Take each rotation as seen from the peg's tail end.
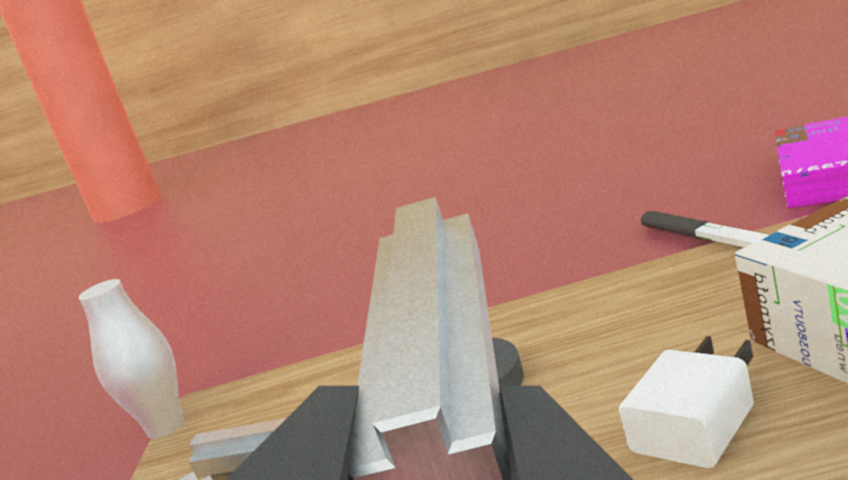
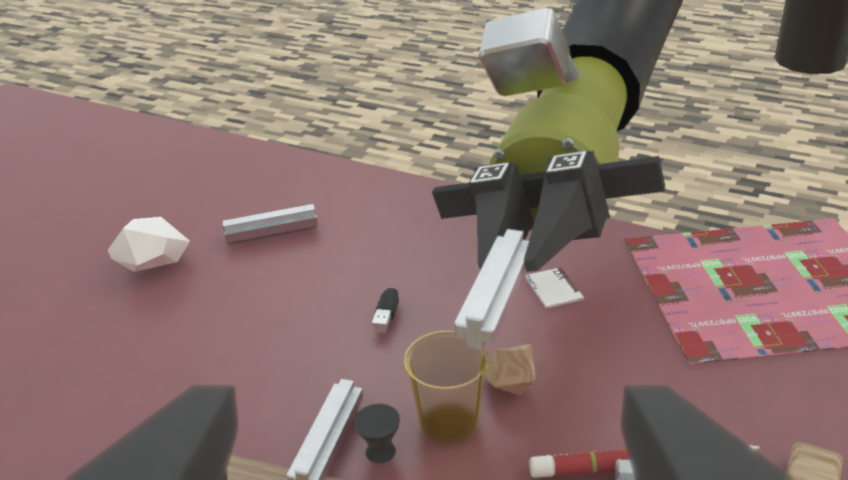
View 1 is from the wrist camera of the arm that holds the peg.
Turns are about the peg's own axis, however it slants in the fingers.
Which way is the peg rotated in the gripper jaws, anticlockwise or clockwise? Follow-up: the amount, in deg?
anticlockwise, 16.9°

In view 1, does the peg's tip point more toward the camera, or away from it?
away
